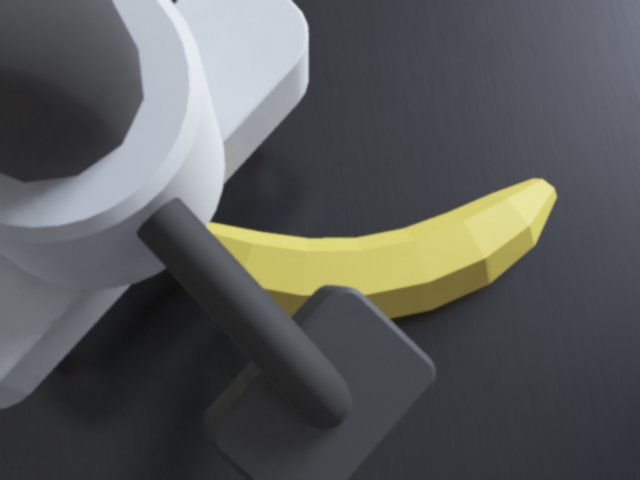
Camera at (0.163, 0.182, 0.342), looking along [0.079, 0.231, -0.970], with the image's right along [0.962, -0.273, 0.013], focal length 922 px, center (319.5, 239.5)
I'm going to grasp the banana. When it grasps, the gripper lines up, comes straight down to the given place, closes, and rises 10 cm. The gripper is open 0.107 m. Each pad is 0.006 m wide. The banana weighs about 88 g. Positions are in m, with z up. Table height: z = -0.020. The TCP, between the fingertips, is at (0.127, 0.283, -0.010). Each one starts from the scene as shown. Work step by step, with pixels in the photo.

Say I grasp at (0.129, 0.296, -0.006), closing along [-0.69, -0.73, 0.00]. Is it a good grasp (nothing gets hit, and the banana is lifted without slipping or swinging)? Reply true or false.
Open fingertips: (74, 328) and (213, 96)
Their height above the table: 0.014 m
Way in: clear.
Between the pads: nothing. They close 0.007 m to the side of it.
Answer: false

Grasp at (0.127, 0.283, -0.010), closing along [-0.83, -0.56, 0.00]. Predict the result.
Open fingertips: (55, 346) and (242, 145)
Their height above the table: 0.010 m
Way in: clear.
The fingers overlap it by 0.006 m from their tips.
They meet a corner or a slope.
That's too steep for friction to hold.
Answer: It slips out of the fingers as they lift.

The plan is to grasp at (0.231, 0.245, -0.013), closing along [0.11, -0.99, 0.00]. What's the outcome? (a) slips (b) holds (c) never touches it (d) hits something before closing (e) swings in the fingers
Open fingertips: (377, 146) and (488, 391)
Their height above the table: 0.007 m
Way in: clear.
The fingers overlap it by 0.021 m from their tips.
Width at the pads: 0.032 m
Once gripped, the pads press on it head-on.
Weight: about 88 g
Center of mass: (359, 262), 0.029 m horizontally from the middle of where it's gripped
The pads can hold that.
Answer: b

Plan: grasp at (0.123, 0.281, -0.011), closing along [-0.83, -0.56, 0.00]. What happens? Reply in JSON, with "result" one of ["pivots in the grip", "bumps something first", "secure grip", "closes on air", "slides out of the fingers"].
Open fingertips: (46, 355) and (233, 153)
Their height above the table: 0.009 m
Way in: clear.
The fingers overlap it by 0.006 m from their tips.
They meet a corner or a slope.
That's too steep for friction to hold.
Answer: {"result": "slides out of the fingers"}
